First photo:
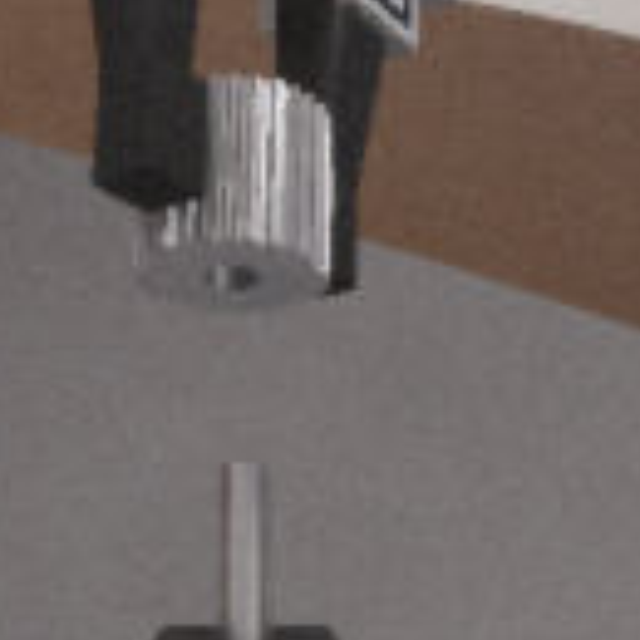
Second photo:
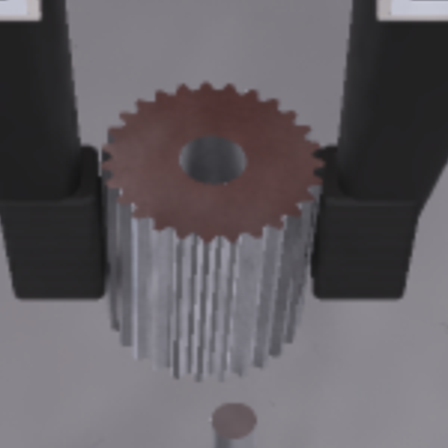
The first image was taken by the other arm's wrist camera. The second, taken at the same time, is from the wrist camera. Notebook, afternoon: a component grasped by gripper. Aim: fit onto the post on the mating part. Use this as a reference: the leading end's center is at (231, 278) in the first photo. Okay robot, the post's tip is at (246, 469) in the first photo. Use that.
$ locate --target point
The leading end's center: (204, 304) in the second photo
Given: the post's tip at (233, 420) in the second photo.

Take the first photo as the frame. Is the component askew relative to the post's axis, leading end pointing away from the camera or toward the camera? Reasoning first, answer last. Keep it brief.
Leading end at (231, 278)
20 mm back along its center line: (238, 128)
If it were straight, that would be at (232, 124)
The difference has a component of 4.0 px away from the camera
At about 3.68 px/mm, that's 4.0 / 3.68 = 1.1 mm
Its tail end leans asin(1.1 / 20) = 3° that way, so its leading end points toward the camera
=> toward
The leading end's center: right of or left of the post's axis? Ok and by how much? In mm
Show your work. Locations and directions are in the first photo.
Leading end at (231, 278), post at (246, 469)
Gap along the axis ≈ 22.1 mm
Pushed straight on, it lands at (231, 463)
Its miss has a component of 14.7 px left
Scale that way ≈ 8.87 px/mm
Offset = 14.7 / 8.87 = 1.7 mm
=> left, 1.7 mm
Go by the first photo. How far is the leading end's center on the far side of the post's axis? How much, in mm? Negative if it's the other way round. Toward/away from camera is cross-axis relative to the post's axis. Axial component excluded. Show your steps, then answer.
The first photo: leading end at (231, 278), post at (246, 469)
The second photo: leading end at (204, 304), post at (233, 420)
Let g be the gap along the axis, d the offset away from the first photo's camera, and s the offset to the right in the first photo
s ≈ -1.7 mm
In the first photo it looks 22.1 mm out along the axis: 0.97 g - 0.23 d = 22.1
In the second photo it looks -3.3 mm across the axis (right is positive): 0.81 d + 0.59 s = -3.3
Solving: g = 22.1 mm, d = -2.8 mm
=> -2.8
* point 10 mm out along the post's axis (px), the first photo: (246, 384)
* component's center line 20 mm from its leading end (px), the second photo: (212, 167)
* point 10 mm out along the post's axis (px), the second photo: (233, 370)
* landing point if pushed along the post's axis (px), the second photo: (208, 423)
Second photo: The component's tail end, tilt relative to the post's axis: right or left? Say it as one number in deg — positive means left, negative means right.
-4
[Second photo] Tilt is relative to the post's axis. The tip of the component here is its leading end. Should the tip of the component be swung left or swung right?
It should be swung right.
